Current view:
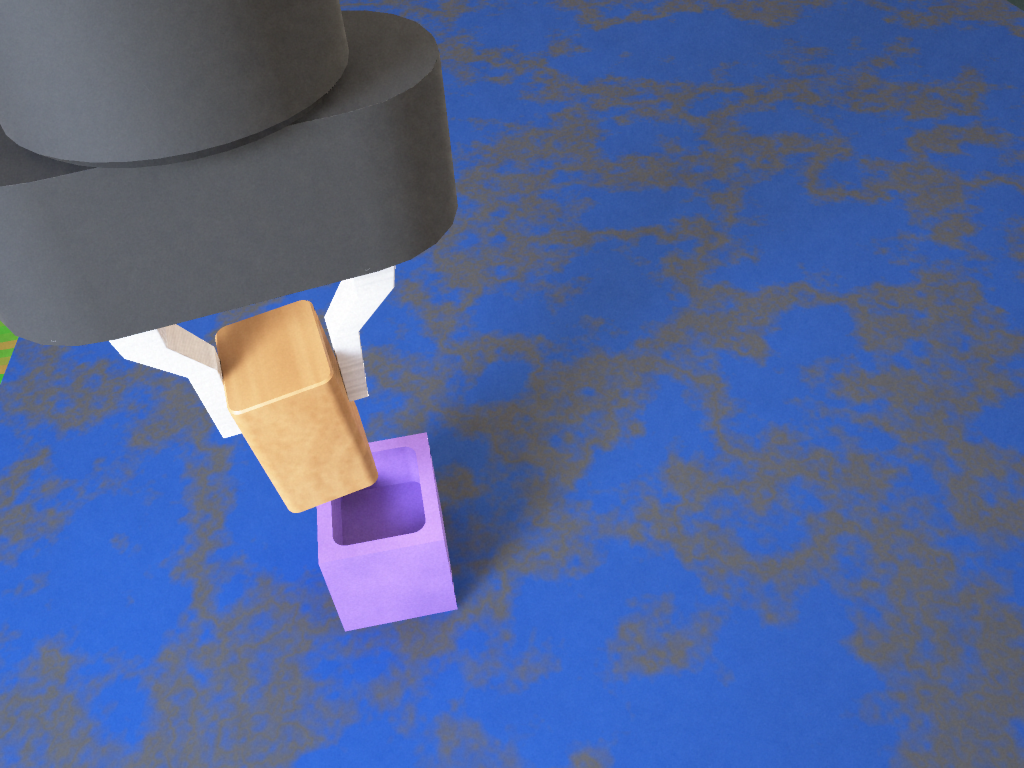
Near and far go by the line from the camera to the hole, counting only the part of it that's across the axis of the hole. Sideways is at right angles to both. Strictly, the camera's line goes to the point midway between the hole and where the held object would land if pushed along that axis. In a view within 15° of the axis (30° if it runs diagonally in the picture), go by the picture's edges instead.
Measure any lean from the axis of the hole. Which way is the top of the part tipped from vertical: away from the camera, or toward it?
toward
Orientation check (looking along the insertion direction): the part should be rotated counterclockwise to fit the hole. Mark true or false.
False
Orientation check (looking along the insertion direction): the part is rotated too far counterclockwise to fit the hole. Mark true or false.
True
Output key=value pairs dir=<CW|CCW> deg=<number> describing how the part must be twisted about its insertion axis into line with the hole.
dir=CW deg=9.1
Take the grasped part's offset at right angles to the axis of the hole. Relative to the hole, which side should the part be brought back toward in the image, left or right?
Right
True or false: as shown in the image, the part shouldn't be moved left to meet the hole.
True
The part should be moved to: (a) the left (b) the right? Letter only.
b
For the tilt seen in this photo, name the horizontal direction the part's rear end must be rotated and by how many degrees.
Right, 5.5°
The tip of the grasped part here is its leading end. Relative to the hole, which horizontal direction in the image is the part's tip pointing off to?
Right
